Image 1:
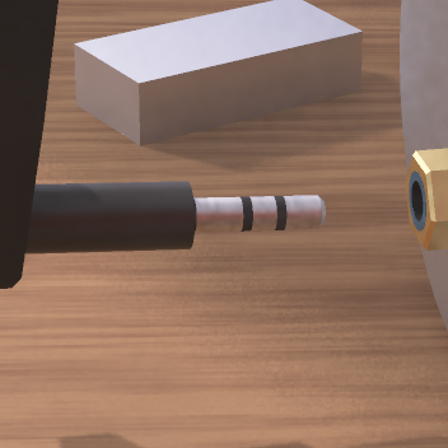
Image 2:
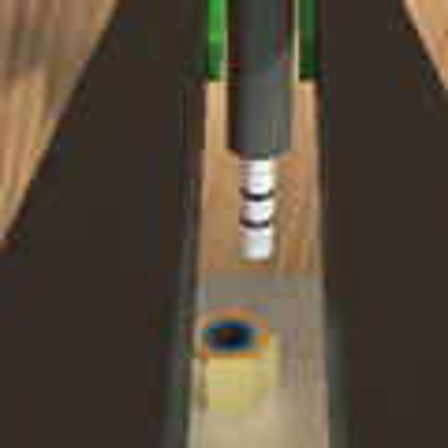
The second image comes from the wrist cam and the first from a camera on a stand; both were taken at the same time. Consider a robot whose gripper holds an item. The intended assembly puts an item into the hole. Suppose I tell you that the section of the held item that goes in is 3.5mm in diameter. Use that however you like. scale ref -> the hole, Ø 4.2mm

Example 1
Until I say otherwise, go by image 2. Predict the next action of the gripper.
Tilt the item's back end 3 deg to the far side, pivoting on its tip. Shift the item 2.9 mm left and 1.8 mm to the near side. Then push it straight in.
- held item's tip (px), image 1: (322, 212)
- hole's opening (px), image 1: (417, 201)
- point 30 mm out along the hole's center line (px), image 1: (127, 226)
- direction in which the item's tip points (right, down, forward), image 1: [0.95, -0.05, 0.29]
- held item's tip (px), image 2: (256, 251)
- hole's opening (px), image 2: (229, 335)
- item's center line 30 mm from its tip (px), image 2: (260, 6)
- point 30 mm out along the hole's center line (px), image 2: (227, 88)
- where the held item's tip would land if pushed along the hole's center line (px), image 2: (256, 324)
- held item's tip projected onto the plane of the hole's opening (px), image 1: (409, 204)
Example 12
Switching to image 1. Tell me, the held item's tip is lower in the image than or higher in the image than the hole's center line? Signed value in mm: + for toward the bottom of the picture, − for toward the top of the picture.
0.3
